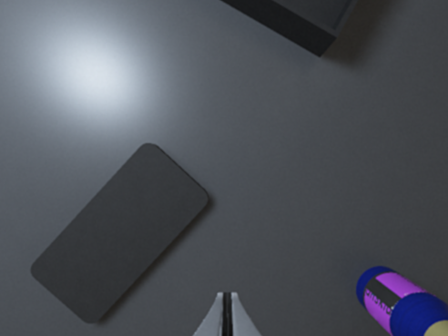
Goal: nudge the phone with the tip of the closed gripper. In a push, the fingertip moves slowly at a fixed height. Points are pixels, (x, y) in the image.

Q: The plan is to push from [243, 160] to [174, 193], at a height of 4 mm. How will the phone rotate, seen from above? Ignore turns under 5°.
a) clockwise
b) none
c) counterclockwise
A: b
